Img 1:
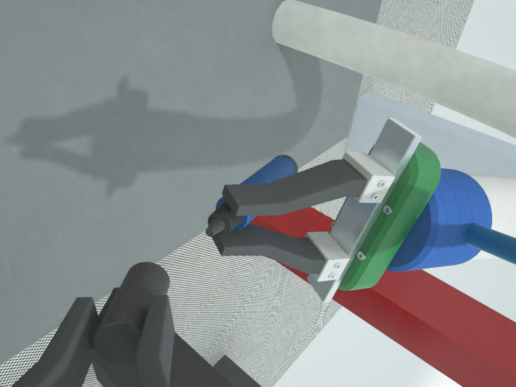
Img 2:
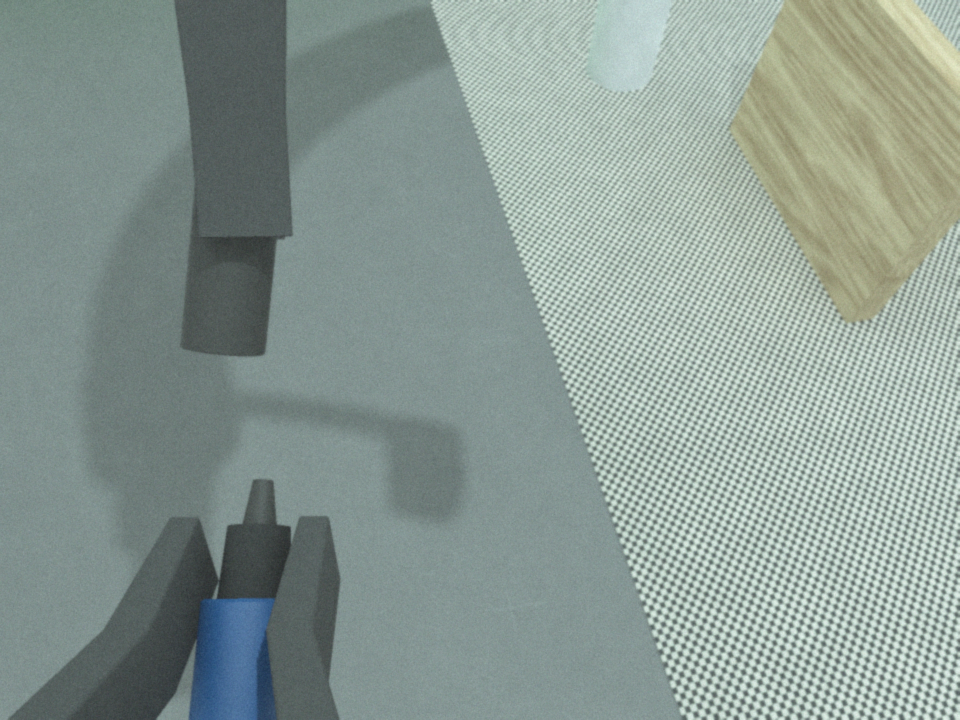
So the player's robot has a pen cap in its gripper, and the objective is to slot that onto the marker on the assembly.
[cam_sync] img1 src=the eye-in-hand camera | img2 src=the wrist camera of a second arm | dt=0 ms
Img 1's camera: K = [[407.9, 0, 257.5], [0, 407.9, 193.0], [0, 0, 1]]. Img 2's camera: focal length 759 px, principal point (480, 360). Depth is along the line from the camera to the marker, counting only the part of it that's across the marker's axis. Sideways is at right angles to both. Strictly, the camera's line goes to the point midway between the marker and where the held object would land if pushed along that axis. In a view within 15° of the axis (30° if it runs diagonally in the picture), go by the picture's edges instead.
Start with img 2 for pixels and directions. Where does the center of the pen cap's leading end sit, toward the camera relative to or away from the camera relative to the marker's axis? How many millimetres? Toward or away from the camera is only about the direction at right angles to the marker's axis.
away, 12 mm
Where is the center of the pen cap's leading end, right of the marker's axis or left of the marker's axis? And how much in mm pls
left, 10 mm
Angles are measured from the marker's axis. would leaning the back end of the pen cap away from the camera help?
yes
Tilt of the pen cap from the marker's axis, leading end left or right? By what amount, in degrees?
0°
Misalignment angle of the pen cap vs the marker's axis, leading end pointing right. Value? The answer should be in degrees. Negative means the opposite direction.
0
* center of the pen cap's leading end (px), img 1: (148, 280)
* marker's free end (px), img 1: (209, 232)
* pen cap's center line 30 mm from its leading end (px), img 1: (127, 329)
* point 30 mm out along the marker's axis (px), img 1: (171, 264)
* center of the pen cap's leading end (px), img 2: (223, 350)
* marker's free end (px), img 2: (263, 480)
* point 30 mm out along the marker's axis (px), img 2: (274, 338)
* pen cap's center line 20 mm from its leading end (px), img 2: (231, 260)
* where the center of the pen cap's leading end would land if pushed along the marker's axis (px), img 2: (209, 487)
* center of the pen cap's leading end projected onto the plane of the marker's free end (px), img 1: (188, 247)
